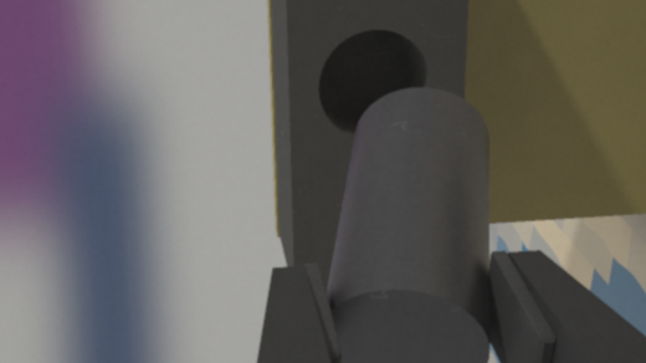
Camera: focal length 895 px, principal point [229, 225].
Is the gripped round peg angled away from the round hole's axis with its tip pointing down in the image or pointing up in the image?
Up
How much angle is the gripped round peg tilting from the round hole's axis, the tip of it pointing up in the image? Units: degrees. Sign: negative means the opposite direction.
21
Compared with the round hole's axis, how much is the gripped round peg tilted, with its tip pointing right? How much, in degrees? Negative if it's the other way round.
14
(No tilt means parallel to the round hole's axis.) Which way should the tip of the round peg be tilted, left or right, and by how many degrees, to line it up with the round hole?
Left, 14 degrees
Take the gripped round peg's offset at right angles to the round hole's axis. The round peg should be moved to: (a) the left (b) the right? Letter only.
b
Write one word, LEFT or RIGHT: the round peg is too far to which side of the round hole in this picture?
LEFT
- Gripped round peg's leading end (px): [420, 143]
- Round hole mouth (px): [374, 86]
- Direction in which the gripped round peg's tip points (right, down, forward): [0.21, -0.67, 0.72]
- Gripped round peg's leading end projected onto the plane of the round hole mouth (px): [371, 84]
